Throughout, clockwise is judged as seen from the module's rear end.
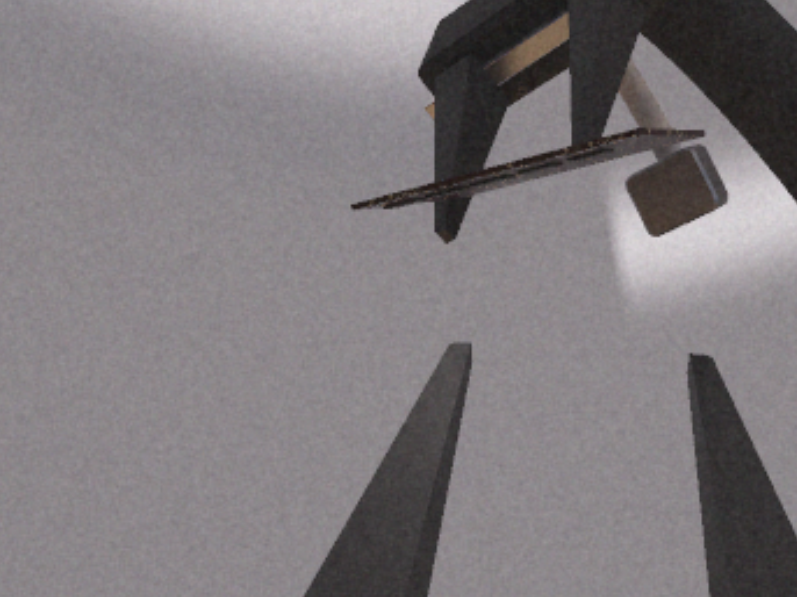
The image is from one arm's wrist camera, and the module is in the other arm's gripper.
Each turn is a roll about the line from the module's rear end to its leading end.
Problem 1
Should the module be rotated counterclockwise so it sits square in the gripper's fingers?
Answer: No
